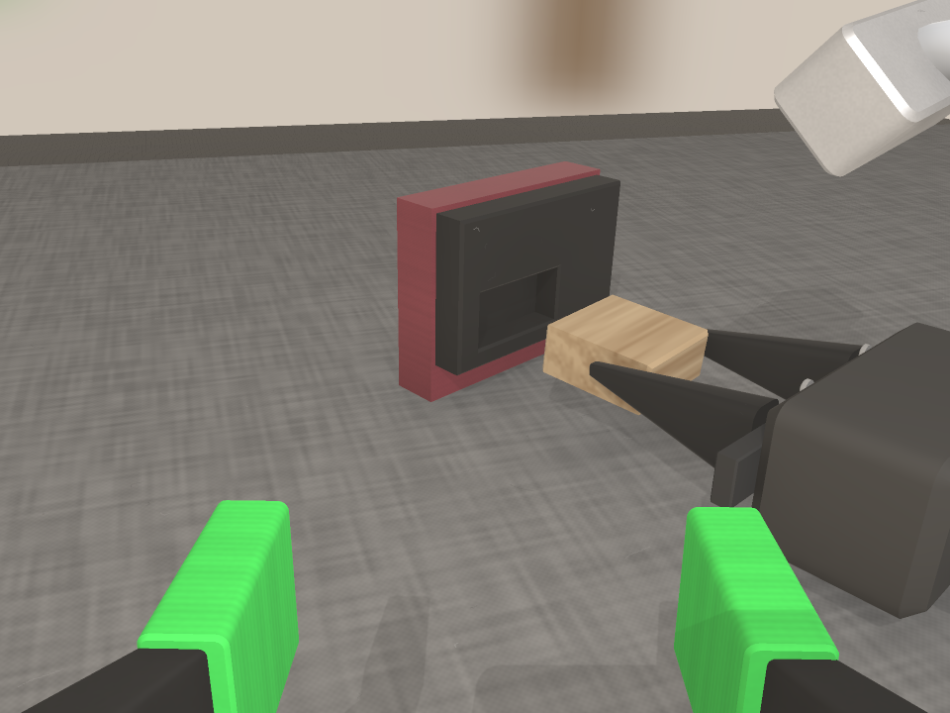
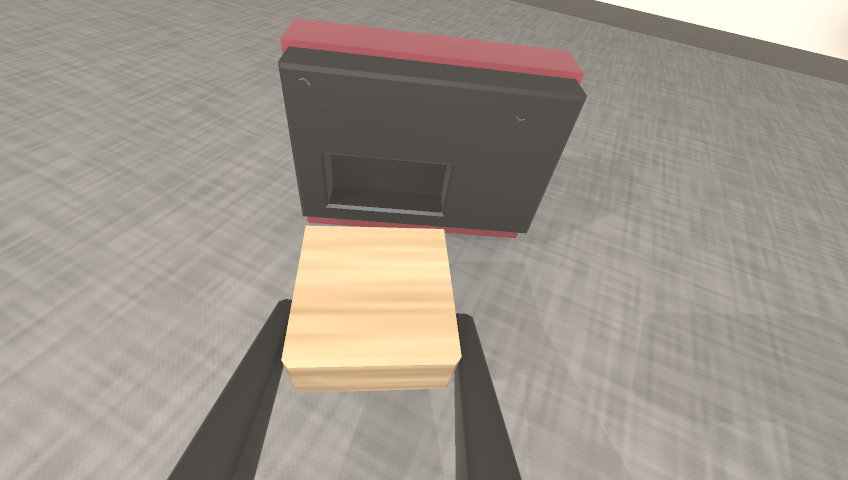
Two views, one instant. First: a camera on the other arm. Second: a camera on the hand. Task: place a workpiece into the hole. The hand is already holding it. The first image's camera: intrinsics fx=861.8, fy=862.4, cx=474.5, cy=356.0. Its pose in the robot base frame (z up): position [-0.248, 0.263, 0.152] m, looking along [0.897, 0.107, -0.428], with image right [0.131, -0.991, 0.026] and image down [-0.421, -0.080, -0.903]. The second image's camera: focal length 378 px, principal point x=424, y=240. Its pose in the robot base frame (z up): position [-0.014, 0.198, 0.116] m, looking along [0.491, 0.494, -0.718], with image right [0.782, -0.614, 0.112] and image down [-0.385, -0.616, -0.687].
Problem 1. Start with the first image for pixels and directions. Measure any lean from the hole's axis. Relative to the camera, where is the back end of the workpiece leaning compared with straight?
Away from the camera
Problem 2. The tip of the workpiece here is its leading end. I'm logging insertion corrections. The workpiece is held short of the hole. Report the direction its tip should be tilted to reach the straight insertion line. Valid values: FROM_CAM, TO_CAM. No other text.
FROM_CAM
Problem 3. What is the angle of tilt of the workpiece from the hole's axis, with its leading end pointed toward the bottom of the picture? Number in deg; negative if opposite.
-1
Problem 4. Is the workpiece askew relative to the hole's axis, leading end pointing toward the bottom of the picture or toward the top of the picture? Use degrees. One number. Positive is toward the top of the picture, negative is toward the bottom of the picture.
1
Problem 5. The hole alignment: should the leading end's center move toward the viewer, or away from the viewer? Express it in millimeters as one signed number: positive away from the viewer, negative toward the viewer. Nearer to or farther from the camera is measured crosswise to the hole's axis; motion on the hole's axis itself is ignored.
1.5
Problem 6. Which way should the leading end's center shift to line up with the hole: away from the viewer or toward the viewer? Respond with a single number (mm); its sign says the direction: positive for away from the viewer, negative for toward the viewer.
1.5
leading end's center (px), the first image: x=576, y=330
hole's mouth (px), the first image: x=520, y=307
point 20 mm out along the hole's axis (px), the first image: x=562, y=323
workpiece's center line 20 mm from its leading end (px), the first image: x=624, y=350
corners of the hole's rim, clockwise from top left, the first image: x=481, y=293, x=559, y=267, x=555, y=319, x=479, y=349
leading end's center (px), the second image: x=376, y=244
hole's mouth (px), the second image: x=387, y=187
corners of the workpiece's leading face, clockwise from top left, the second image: x=311, y=225, x=438, y=228, x=431, y=260, x=316, y=259
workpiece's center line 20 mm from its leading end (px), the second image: x=374, y=303
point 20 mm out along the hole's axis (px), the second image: x=383, y=227
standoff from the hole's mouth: 27.5 mm
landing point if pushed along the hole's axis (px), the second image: x=382, y=186
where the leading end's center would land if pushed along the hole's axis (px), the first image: x=517, y=308
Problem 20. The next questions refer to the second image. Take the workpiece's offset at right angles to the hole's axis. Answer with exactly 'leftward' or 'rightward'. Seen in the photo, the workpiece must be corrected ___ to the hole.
rightward
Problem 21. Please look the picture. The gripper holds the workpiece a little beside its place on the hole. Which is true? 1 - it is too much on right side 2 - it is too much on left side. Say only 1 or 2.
2
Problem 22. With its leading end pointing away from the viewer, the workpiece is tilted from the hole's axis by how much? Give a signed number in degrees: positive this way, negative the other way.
-3
